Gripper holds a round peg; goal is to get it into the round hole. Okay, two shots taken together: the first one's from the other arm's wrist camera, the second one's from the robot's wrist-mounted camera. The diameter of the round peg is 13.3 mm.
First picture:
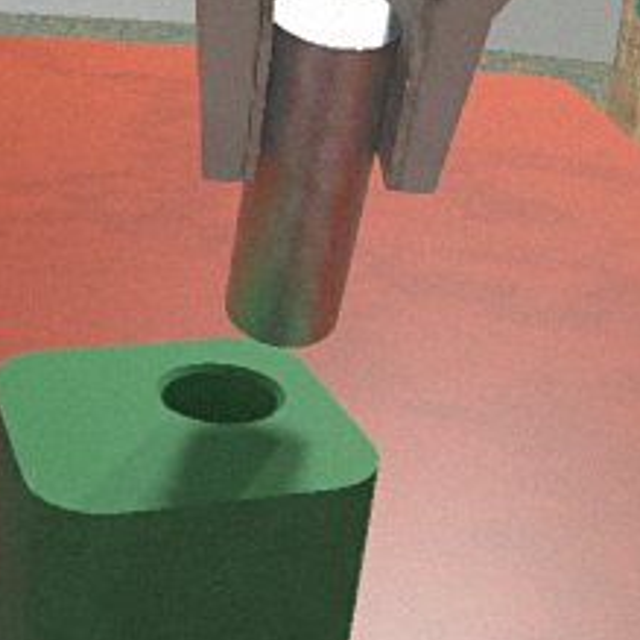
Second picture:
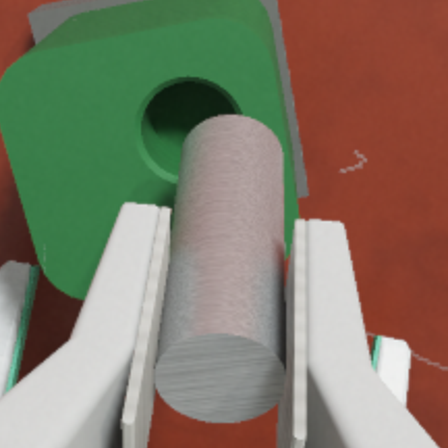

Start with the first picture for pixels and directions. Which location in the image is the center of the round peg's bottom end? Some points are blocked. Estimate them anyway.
(281, 308)
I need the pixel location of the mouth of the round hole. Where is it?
(220, 392)
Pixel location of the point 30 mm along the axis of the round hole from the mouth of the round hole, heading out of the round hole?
(240, 146)
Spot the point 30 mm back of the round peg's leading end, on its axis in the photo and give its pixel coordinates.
(323, 84)
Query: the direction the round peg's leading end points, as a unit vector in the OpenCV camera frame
[-0.10, 0.75, 0.65]
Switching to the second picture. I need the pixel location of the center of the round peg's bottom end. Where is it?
(231, 158)
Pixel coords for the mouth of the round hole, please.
(189, 132)
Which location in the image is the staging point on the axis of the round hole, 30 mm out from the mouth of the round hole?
(170, 204)
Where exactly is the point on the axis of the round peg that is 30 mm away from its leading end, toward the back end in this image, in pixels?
(223, 322)
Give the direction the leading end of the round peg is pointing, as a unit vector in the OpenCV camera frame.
[0.04, -0.66, 0.75]
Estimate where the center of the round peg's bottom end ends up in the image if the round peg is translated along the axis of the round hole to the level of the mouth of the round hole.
(234, 135)
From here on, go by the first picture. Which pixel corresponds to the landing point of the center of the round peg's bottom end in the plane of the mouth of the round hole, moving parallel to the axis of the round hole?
(272, 393)
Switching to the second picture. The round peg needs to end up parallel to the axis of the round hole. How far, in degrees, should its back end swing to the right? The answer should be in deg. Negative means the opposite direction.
-3
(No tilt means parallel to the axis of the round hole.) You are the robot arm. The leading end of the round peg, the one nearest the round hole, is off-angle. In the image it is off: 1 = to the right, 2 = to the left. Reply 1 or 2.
2
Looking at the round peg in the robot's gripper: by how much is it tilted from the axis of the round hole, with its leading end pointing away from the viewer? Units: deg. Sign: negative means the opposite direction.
-18
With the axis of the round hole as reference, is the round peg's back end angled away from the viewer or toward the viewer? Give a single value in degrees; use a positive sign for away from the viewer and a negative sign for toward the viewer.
18
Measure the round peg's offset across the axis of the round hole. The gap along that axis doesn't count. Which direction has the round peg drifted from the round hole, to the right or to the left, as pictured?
It has drifted to the right.
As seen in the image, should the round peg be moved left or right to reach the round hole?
Left
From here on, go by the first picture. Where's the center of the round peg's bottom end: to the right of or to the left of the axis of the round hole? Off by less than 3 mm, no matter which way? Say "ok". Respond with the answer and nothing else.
Right
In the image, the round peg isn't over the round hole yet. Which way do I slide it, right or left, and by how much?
Left, 6.2 mm
